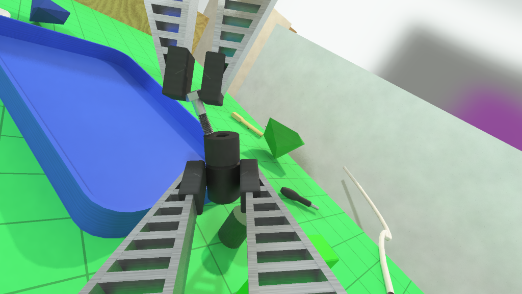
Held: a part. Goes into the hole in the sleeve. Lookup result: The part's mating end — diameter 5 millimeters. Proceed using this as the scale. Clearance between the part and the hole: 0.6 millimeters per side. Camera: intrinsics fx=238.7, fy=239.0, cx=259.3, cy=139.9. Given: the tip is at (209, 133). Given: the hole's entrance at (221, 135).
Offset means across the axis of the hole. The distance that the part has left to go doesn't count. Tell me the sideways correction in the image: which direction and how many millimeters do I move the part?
Right, 5.8 mm
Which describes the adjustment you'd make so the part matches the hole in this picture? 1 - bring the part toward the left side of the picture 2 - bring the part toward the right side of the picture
2
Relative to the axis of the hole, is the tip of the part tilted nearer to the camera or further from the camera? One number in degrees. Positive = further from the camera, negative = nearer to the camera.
-5.1
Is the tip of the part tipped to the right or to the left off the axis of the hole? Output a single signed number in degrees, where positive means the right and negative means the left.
17.2
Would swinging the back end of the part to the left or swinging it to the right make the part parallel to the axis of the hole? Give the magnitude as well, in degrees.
right, 17.2°
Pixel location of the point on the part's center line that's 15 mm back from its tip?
(197, 103)
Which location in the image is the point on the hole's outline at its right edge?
(228, 134)
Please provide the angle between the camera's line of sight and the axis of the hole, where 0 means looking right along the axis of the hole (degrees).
76.1°
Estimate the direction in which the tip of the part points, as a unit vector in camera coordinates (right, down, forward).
[0.31, 0.92, 0.23]
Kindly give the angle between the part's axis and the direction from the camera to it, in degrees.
82.4°
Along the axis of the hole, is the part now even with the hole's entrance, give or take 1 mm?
yes
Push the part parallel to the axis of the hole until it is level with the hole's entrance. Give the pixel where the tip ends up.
(209, 135)
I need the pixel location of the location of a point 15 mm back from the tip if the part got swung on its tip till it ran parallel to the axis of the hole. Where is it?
(207, 102)
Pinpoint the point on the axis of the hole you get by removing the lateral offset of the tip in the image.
(221, 133)
